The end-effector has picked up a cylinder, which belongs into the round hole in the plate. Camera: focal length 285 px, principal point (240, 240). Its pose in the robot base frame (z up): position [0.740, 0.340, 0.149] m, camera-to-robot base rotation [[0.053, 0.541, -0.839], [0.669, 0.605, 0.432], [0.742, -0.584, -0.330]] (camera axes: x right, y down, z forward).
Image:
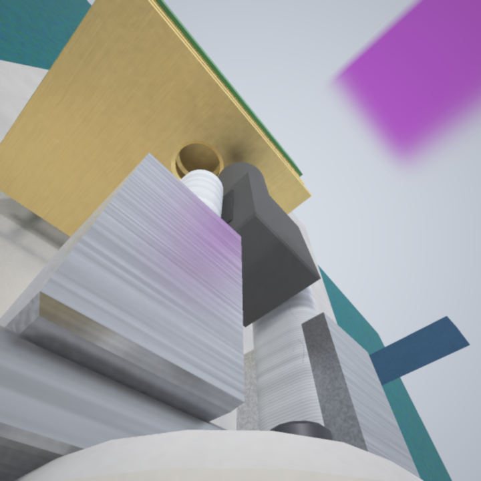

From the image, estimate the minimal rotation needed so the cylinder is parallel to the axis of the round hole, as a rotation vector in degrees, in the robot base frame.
[0, 0, 1]
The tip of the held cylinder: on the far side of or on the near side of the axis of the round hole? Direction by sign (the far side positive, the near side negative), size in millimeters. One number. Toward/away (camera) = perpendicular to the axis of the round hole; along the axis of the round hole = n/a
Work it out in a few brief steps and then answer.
Tip at (240, 185), round hole at (197, 167)
Gap along the axis ≈ 17.6 mm
Pushed straight in, it lands at (238, 171)
Its miss has a component of 1.6 px to the far side
Scale that way ≈ 2.02 px/mm
Offset = 1.6 / 2.02 = 0.8 mm
Answer: 0.8
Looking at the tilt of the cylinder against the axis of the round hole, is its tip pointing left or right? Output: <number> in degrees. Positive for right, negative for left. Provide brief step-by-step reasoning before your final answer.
Tip at (240, 185)
50 mm back along its center line: (246, 247)
If it were straight, that would be at (249, 250)
The difference has a component of 3.2 px left
At about 3.47 px/mm, that's 3.2 / 3.47 = 0.9 mm
Its back end leans asin(0.9 / 50) = 1° that way, so its tip points right
Answer: 1
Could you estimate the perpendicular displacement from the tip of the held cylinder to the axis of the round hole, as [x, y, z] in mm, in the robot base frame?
[0.0, -14.9, -13.0]
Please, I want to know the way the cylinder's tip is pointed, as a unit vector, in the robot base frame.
[-1.00, 0.03, 0.00]
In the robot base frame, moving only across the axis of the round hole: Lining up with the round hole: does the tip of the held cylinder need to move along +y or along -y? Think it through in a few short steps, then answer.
Move right ≈ -19.8 mm, along [0.00, 0.73, 0.69]
Move to the far side ≈ -0.8 mm, along [0.00, 0.69, -0.73]
y: -19.8 × 0.73 + -0.8 × 0.69 = -15.0 mm
Answer: -y
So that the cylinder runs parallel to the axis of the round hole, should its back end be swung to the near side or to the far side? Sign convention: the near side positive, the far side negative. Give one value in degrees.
-1
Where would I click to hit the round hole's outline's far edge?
(197, 188)
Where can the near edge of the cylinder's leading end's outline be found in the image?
(242, 165)
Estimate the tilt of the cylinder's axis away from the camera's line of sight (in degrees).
21
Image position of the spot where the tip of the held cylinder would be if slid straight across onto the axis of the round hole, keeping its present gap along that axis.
(194, 180)
